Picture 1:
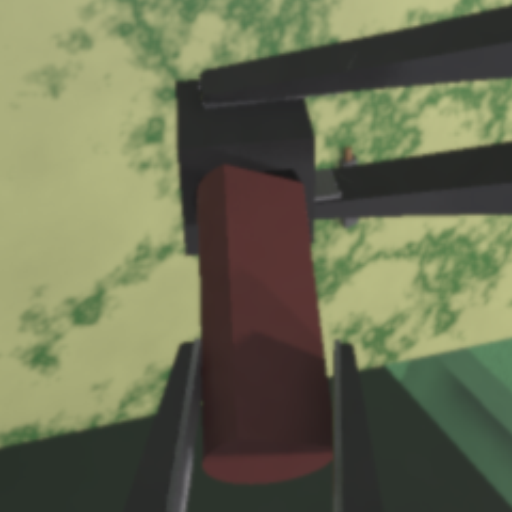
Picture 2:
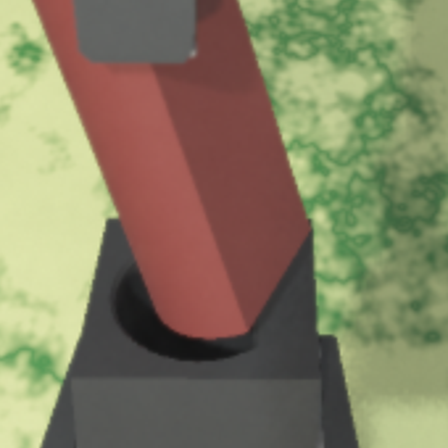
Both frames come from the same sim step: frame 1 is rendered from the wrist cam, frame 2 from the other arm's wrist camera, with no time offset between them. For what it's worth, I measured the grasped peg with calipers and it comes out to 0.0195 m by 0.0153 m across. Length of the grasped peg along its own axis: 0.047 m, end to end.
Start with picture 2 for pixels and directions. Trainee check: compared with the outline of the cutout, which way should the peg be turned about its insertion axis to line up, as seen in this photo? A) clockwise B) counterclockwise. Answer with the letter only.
B

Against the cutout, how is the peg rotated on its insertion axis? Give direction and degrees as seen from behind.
Clockwise 27°

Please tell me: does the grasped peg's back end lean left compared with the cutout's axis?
yes

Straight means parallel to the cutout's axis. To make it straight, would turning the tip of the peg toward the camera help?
No

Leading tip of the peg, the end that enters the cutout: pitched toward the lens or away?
Toward the lens

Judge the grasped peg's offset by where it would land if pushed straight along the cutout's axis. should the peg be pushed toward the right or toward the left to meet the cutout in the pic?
toward the left

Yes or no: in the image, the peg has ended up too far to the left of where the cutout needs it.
No
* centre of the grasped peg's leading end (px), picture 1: [250, 191]
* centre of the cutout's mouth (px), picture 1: [248, 198]
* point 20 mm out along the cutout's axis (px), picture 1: [258, 273]
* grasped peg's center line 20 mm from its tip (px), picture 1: [258, 289]
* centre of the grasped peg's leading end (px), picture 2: [237, 271]
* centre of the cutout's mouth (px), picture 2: [203, 290]
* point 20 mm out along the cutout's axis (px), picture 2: [200, 141]
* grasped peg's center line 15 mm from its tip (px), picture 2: [198, 161]
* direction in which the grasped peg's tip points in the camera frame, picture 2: [0.26, 0.89, 0.38]
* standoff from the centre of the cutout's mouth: 2.8 mm
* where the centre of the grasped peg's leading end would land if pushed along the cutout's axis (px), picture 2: [237, 291]
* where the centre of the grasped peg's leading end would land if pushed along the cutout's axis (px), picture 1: [249, 182]

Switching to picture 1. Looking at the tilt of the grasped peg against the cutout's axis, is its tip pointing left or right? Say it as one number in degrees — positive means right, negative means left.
3

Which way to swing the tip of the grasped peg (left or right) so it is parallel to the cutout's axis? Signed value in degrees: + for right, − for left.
-3
